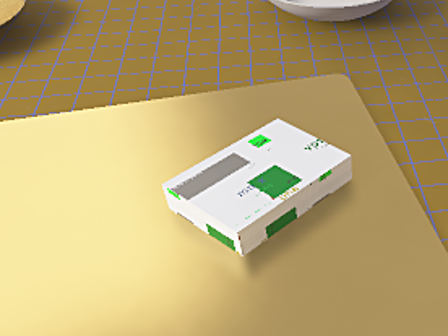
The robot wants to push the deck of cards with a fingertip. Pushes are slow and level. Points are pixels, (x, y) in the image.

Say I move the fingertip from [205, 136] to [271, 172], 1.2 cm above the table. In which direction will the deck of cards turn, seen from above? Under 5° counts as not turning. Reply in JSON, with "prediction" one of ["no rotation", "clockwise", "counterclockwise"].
{"prediction": "clockwise"}
